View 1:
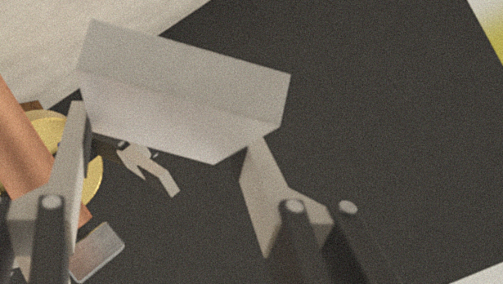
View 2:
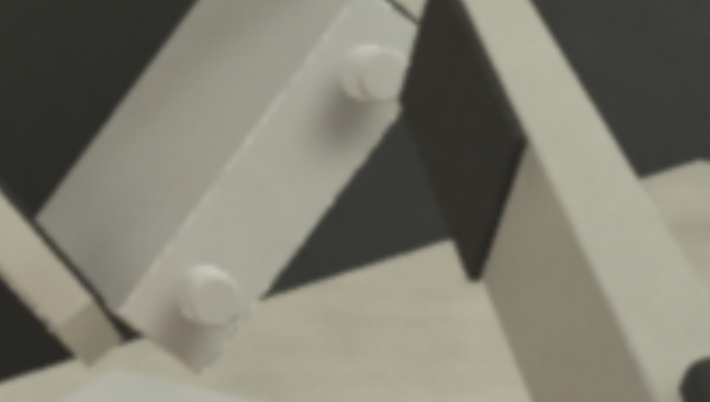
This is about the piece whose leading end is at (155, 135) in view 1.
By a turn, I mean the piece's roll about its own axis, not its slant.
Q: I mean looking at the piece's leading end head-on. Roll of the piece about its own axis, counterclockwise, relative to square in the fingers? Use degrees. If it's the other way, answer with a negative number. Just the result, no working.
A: 14
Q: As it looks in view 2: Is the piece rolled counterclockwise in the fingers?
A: yes
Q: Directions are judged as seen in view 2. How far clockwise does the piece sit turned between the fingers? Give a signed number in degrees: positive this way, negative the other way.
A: -14
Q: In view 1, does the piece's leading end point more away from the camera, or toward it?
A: away
